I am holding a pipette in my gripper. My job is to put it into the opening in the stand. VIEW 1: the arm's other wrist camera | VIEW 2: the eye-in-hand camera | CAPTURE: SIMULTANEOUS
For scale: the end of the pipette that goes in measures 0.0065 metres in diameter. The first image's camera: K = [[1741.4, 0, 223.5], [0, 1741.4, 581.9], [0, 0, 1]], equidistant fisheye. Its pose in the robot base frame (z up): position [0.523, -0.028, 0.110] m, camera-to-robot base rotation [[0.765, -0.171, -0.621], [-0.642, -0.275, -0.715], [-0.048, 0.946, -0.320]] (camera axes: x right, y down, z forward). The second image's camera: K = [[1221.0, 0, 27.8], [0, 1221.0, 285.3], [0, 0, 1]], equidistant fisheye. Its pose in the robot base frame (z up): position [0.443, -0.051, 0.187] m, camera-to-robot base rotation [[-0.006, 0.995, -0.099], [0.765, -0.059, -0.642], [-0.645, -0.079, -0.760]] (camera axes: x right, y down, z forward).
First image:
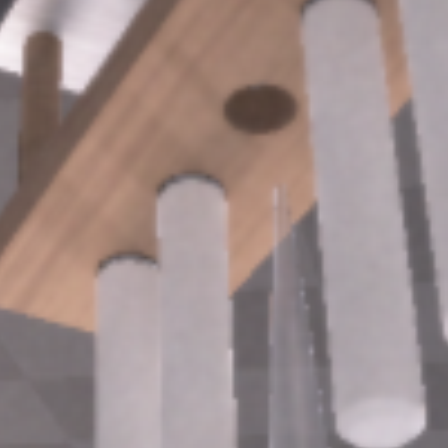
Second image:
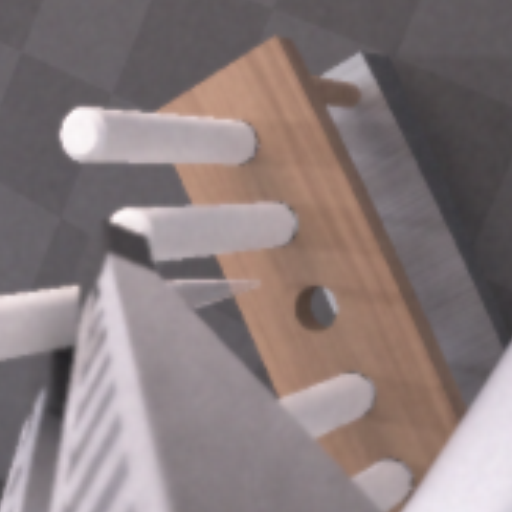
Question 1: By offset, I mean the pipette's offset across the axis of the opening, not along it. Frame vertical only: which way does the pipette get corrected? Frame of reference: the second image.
Toward the bottom
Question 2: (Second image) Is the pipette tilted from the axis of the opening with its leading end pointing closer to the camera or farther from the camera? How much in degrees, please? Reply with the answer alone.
0 degrees
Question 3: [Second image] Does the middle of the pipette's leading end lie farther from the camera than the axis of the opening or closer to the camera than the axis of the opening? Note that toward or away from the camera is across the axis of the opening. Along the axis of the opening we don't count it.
Farther
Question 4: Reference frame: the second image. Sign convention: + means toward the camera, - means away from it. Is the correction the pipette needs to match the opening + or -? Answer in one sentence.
The correction is +.
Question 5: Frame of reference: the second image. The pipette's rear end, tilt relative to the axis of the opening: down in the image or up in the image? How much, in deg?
0 degrees
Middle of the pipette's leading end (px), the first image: x=280, y=187
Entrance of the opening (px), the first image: x=260, y=109
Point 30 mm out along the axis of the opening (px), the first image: x=276, y=351
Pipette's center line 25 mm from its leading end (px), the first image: x=294, y=385
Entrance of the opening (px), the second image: x=315, y=308
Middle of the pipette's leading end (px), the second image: x=257, y=283
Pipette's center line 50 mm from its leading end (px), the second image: x=89, y=312
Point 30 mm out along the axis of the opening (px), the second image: x=233, y=329
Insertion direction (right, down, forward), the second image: [0.59, -0.08, 0.81]
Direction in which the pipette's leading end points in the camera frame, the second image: [0.59, -0.08, 0.81]
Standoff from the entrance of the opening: 0.2 cm
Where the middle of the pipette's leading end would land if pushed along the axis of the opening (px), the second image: x=262, y=282
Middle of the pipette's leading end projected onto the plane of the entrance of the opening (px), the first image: x=279, y=174
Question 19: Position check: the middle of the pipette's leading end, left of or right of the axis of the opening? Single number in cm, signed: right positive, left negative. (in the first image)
0.1
